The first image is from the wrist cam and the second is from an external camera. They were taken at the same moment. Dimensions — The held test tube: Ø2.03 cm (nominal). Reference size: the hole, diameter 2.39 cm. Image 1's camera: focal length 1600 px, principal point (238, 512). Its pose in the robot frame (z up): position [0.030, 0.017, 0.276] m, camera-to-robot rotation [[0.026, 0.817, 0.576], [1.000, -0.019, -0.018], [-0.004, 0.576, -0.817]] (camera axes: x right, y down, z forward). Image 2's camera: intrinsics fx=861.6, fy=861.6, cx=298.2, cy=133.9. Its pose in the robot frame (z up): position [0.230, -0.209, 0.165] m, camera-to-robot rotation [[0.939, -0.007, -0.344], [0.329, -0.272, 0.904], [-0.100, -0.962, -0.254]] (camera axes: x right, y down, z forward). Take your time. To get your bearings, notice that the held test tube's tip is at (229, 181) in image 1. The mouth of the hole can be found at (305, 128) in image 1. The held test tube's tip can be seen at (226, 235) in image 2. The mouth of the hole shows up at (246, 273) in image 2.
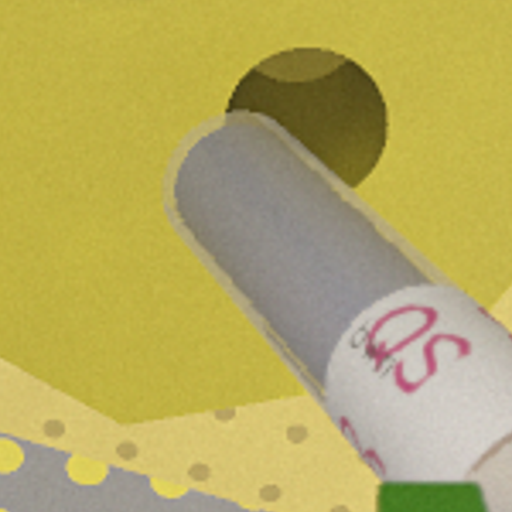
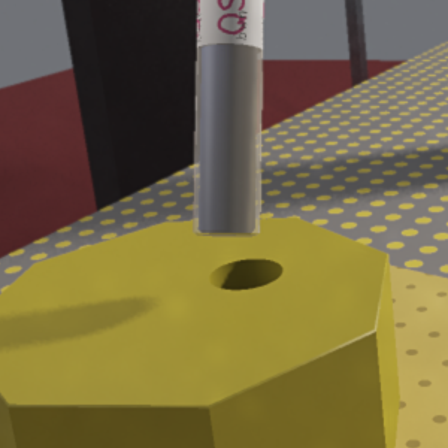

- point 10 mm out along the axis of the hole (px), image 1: (308, 155)
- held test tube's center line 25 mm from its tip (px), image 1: (299, 253)
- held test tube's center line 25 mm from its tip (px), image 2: (227, 153)
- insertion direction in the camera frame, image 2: [0.10, 0.96, 0.25]
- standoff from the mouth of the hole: 17.6 mm
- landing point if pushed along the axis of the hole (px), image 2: (233, 288)
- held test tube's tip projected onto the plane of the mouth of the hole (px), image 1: (230, 131)
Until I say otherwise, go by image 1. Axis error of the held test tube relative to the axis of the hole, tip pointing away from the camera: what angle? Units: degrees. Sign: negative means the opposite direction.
0
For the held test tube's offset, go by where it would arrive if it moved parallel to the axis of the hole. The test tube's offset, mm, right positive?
-10.9 mm
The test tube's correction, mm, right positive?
10.9 mm
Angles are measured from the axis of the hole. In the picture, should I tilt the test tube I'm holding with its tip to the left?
No
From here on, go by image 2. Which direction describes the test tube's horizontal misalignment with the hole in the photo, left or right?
Left
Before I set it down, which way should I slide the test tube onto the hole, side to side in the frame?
Right
